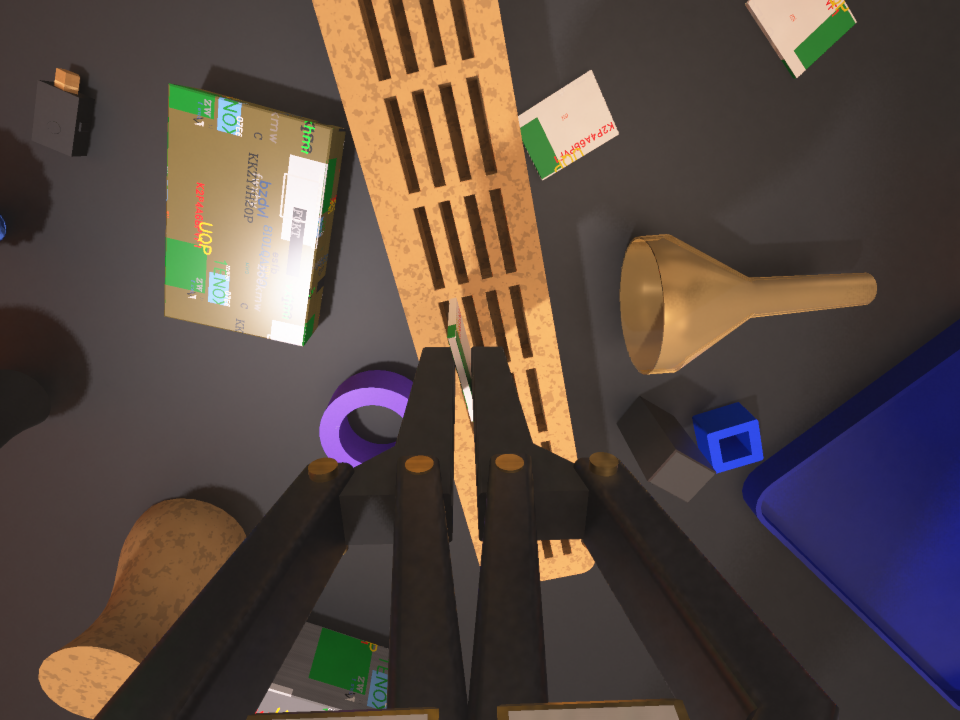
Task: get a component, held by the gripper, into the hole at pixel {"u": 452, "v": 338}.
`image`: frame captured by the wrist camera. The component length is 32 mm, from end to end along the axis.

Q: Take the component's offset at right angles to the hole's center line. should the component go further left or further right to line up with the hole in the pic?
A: further left
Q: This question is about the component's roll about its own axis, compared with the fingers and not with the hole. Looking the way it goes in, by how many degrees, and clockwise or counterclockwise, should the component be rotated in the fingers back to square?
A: It should be rotated 14° clockwise back to square.
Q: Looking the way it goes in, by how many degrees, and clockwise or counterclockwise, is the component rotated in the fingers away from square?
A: It's rotated 14° counterclockwise away from square.
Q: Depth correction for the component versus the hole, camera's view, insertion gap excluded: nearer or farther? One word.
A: farther
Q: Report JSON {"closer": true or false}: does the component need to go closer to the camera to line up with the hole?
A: {"closer": false}
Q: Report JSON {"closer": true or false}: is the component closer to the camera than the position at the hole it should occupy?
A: {"closer": true}
